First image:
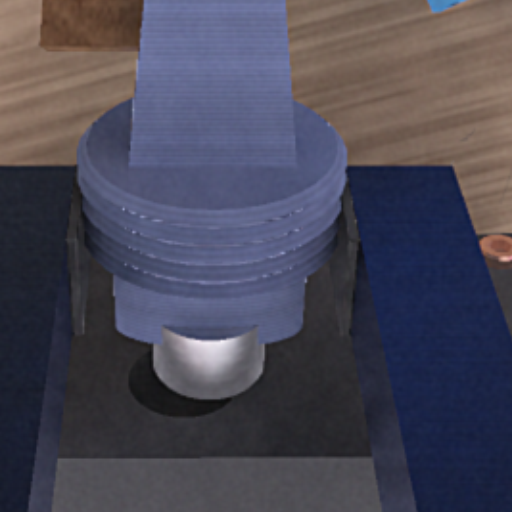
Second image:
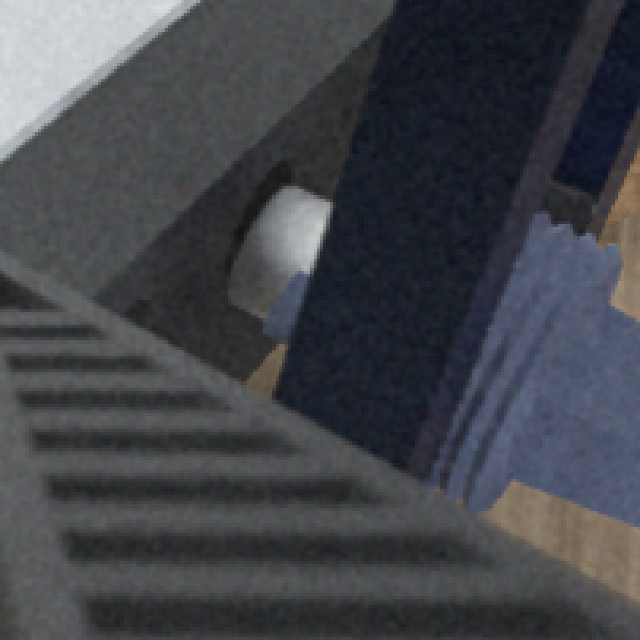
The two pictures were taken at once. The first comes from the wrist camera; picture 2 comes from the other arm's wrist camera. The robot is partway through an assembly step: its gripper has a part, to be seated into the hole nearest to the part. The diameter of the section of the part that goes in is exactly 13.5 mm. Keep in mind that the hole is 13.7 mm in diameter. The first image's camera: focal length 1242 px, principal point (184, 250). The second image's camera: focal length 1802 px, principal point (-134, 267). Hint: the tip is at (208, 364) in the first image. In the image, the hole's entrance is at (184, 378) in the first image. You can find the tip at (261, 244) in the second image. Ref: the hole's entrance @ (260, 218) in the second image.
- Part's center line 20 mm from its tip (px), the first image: (210, 228)
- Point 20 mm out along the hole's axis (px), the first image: (183, 245)
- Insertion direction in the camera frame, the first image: [0.01, 0.81, 0.58]
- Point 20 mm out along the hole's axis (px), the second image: (442, 302)
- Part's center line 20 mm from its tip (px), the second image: (443, 333)
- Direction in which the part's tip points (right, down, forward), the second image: [-0.79, -0.44, 0.42]
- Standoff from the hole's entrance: 1.8 mm
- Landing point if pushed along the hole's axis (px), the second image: (245, 237)
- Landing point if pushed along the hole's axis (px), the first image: (208, 375)

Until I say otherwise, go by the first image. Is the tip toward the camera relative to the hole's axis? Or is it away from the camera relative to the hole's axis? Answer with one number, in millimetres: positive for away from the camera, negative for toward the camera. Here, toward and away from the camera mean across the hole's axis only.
0.7

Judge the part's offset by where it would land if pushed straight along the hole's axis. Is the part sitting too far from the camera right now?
Yes

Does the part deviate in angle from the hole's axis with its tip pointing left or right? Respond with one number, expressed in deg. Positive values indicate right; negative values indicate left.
0

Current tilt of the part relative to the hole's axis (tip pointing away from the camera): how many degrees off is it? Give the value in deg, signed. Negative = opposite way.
-1

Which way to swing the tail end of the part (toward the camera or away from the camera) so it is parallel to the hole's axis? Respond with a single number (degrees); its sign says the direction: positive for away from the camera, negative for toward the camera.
-1
